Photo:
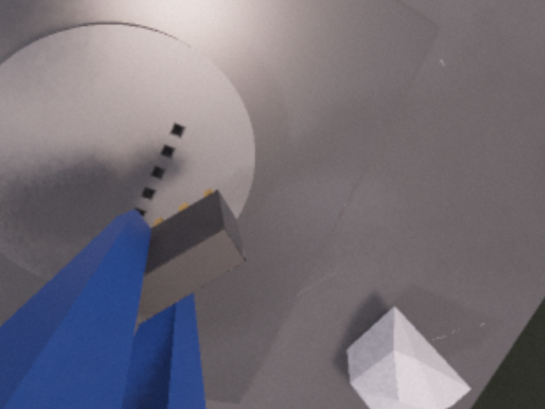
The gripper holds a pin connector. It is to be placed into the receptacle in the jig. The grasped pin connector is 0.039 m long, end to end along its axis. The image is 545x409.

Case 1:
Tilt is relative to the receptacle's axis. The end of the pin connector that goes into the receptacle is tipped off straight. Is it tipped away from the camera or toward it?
away

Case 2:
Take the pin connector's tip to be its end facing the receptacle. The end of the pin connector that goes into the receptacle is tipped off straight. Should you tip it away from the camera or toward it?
toward

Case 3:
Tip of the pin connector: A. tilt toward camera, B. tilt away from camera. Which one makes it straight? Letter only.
A

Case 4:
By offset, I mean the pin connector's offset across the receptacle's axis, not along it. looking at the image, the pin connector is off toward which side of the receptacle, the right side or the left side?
the left side

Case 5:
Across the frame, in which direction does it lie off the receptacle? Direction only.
left

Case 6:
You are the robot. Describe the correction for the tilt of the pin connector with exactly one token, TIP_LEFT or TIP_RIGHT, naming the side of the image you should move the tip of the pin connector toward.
TIP_LEFT

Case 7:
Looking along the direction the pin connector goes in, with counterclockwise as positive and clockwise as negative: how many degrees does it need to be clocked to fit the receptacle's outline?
35°

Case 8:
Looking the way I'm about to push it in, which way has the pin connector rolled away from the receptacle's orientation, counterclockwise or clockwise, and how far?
Clockwise, 35°.

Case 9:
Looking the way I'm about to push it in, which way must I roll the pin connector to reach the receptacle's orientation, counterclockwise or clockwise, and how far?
Counterclockwise, 35°.

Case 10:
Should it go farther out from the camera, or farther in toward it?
Farther in toward the camera, 4.4 mm.

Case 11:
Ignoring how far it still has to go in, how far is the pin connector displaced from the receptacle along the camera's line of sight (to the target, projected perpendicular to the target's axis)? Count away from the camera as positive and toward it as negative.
+4.4 mm
